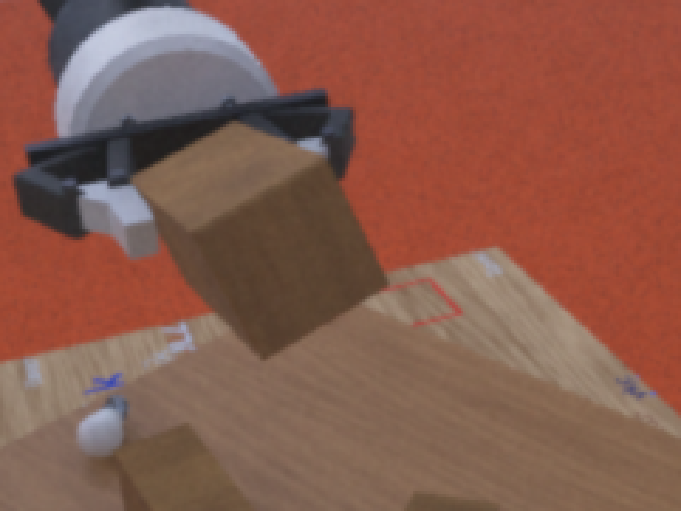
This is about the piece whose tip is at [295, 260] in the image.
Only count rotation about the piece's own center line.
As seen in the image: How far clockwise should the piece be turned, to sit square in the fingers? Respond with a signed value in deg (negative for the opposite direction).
+17
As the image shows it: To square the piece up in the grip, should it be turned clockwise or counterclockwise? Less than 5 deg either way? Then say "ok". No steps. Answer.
Clockwise
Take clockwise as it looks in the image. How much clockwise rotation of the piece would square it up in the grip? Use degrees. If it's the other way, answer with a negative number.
+17
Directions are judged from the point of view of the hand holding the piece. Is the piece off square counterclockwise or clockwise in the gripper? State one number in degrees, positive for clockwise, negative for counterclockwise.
+17
